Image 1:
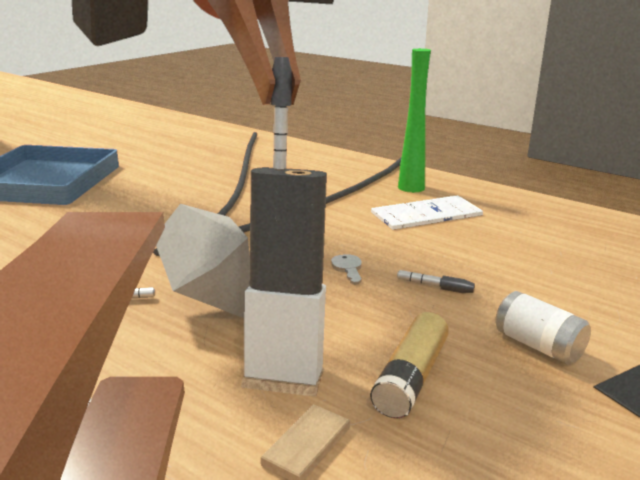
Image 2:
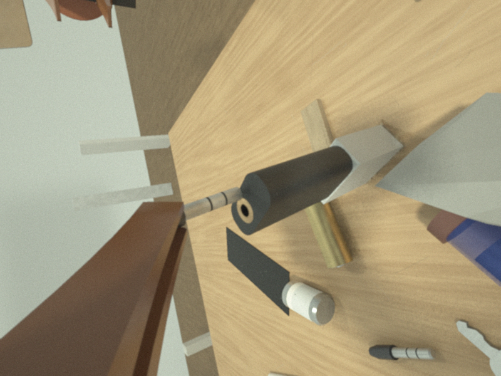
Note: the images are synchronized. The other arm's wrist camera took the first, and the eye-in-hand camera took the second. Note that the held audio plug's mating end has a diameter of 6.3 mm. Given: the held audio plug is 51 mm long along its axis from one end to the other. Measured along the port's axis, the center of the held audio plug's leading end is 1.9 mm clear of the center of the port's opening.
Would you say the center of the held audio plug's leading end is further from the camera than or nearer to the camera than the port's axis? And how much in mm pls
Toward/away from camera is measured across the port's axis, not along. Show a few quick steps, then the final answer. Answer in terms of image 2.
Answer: Image 2: tip at [239, 192], port at [244, 210]
Image 1: tip at [279, 169], port at [298, 172]
Let g be the gap along the axis, d the offset away from image 2's camera, and s the offset downward in image 2
s ≈ -8.6 mm
In image 2 it looks -1.0 mm out along the axis: 0.85 g + 0.52 d + 0.02 s = -1.0
In image 1 it looks -8.8 mm across the axis (right is positive): 0.81 d + 0.59 s = -8.8
Solving: g = 1.8 mm, d = -4.6 mm
Answer: 4.6 mm nearer

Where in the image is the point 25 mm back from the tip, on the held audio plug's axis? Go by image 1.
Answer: [280, 116]

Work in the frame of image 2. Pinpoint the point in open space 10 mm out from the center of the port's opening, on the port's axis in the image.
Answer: [227, 217]

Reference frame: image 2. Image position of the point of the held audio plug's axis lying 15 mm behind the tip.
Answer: [212, 202]

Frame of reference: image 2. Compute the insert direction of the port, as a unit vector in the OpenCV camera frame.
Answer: [0.78, -0.28, 0.56]

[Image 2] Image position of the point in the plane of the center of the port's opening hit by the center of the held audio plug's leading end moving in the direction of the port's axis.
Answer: [243, 191]

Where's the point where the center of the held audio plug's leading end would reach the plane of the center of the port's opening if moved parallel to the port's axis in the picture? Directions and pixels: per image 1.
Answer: [279, 173]

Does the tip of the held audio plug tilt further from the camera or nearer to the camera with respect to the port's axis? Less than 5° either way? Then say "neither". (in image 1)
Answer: neither
